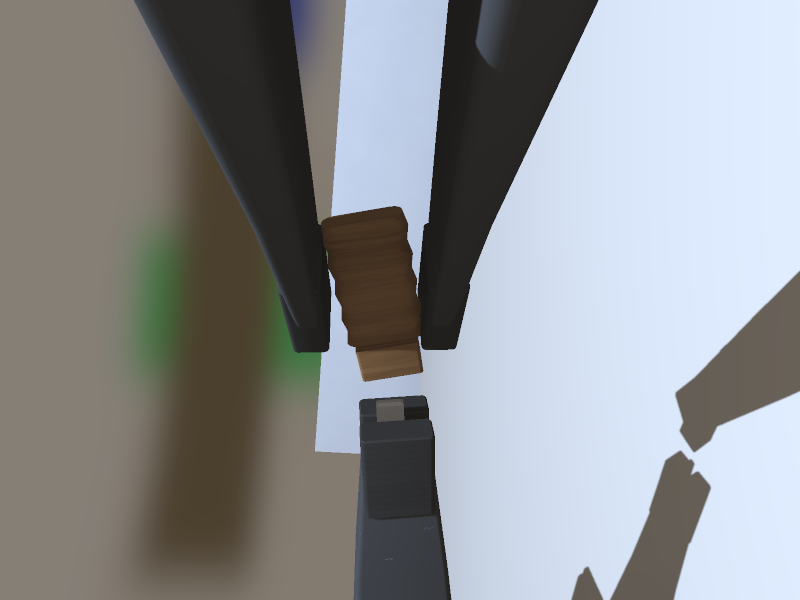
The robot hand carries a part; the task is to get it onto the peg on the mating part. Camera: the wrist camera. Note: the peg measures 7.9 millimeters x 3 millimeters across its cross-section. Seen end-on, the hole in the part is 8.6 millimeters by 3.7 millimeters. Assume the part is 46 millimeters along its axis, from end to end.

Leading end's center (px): (392,364)
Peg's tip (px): (389,400)
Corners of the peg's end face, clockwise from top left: (378,400), (400,398), (400,401), (378,403)
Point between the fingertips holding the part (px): (375,318)
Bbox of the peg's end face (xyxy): [378, 398, 400, 403]
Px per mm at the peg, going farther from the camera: 1.9
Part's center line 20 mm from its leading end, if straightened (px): (389,300)
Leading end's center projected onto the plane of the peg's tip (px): (393,395)
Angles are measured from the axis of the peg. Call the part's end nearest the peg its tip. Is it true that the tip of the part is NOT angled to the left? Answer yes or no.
yes
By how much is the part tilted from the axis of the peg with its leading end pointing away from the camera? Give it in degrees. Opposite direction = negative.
8
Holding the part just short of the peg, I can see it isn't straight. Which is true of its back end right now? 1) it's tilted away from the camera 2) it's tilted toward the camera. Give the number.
2
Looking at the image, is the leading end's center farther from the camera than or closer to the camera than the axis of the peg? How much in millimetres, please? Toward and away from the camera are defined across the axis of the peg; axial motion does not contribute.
2.9 mm farther
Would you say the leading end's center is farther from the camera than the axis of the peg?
Yes
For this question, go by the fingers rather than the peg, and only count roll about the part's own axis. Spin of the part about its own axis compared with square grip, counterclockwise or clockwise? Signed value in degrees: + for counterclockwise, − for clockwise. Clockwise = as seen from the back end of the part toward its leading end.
1
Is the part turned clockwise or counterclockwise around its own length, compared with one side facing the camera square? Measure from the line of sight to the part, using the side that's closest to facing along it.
Clockwise
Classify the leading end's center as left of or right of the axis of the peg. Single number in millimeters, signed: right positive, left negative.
1.1
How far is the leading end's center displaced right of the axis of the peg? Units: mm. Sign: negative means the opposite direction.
1.1
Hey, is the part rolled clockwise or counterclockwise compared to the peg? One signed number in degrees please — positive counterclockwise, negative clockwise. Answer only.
-2
